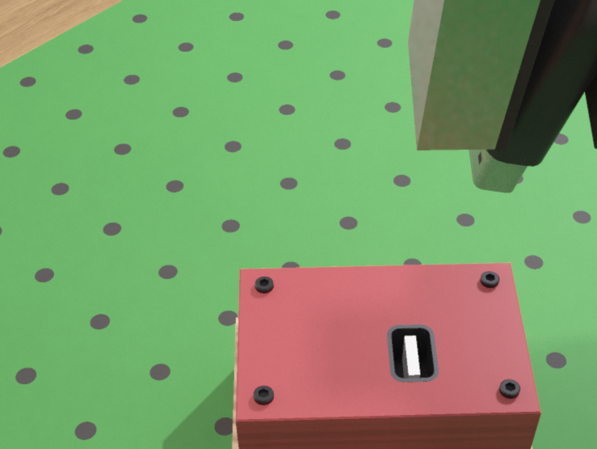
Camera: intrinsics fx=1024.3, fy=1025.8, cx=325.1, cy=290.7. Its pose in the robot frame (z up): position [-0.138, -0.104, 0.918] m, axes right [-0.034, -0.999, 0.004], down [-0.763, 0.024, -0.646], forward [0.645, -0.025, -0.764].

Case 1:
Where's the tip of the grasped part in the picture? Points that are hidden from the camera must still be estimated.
(490, 165)
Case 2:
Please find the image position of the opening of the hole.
(412, 352)
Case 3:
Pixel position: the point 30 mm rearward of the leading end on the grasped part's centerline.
(559, 40)
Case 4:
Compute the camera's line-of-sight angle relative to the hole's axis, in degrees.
37 deg
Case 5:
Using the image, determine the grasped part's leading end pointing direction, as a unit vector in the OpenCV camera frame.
[-0.23, 0.55, 0.80]
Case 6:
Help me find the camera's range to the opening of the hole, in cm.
21.2 cm
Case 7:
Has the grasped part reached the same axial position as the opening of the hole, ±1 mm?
no
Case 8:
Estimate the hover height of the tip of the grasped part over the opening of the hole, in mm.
43.6 mm
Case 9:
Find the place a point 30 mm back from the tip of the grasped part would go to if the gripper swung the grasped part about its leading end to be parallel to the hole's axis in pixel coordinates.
(514, 24)
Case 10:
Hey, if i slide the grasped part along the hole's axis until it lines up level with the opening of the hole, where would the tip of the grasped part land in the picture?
(463, 317)
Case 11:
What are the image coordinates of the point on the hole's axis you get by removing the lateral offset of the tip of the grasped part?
(429, 201)
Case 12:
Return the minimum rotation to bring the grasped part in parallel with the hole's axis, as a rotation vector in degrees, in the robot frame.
[-13, 6, 0]
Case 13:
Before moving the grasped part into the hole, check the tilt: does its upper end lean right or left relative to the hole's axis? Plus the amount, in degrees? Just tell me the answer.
right, 14 deg
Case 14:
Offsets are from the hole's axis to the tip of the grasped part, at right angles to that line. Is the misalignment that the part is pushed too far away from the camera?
Yes
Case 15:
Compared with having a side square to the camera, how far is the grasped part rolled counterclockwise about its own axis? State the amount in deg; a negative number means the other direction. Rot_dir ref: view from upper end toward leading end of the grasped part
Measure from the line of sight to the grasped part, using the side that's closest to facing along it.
28
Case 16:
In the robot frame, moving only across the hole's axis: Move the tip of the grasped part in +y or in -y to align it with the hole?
+y
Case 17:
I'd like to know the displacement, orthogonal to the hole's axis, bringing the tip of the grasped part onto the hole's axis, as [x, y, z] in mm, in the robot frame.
[-8.8, 11.7, 0.0]
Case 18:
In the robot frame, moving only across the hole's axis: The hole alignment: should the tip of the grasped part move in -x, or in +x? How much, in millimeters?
-x, 8.8 mm
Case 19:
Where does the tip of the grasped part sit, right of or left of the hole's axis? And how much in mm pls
right, 9.5 mm
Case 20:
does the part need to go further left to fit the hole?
yes
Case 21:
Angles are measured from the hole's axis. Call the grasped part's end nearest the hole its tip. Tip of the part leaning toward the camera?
No
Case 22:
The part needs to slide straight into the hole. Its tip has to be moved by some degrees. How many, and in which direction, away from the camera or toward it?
3 degrees, toward the camera.
